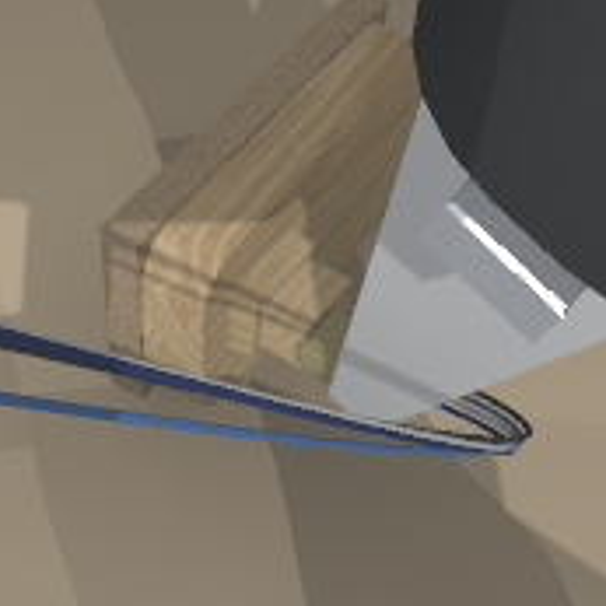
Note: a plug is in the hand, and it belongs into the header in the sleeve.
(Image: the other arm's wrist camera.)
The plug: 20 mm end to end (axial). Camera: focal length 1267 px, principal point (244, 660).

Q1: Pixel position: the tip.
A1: (316, 338)
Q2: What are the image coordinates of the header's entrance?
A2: (326, 323)
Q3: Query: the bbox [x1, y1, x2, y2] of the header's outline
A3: [308, 293, 345, 353]
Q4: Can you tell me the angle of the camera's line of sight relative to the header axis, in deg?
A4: 72
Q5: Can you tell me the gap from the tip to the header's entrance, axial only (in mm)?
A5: 1.2
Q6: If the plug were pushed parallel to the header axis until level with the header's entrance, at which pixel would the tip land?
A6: (310, 335)
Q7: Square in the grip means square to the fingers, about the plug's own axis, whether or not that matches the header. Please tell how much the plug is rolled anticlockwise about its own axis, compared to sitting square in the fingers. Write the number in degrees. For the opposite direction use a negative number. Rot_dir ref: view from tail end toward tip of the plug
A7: 0
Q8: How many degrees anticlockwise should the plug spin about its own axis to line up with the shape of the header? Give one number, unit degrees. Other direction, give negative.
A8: 0
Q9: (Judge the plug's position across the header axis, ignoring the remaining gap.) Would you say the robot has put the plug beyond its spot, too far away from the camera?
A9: No
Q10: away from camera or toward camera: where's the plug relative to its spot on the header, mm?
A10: toward camera, 5.1 mm
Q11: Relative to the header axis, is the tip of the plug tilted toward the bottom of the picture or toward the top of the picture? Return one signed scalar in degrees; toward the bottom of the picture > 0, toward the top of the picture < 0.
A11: 4
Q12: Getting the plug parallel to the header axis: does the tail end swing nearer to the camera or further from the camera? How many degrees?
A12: 7° further
